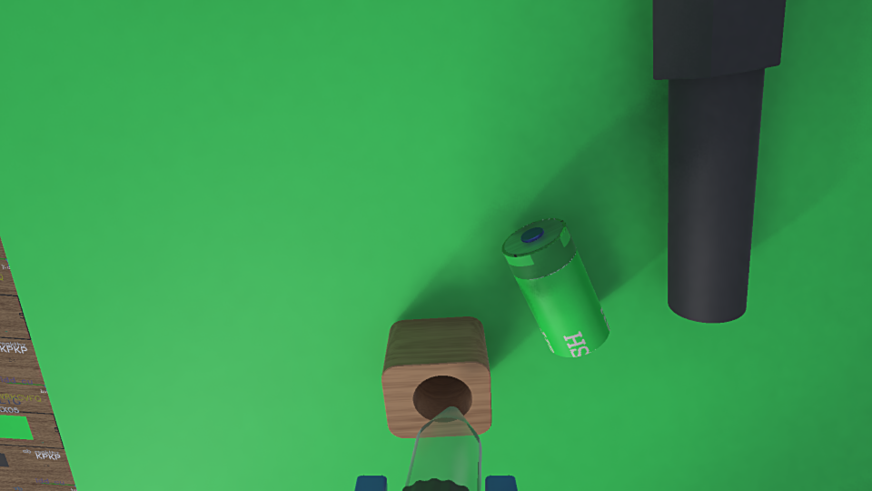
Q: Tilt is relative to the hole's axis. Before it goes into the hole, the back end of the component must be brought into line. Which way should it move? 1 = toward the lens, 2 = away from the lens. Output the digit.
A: 2
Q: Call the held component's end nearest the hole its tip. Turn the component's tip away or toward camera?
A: toward
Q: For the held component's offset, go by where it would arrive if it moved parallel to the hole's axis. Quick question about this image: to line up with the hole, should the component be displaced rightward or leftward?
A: It should be displaced leftward.
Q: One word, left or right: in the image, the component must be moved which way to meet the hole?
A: left
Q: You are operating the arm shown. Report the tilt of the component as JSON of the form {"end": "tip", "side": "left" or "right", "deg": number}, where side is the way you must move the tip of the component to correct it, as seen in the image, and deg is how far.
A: {"end": "tip", "side": "left", "deg": 5.3}
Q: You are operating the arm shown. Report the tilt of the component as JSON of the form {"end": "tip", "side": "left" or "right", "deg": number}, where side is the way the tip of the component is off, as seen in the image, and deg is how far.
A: {"end": "tip", "side": "right", "deg": 5.3}
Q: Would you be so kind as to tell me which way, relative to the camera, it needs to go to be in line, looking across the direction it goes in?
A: Away from the camera
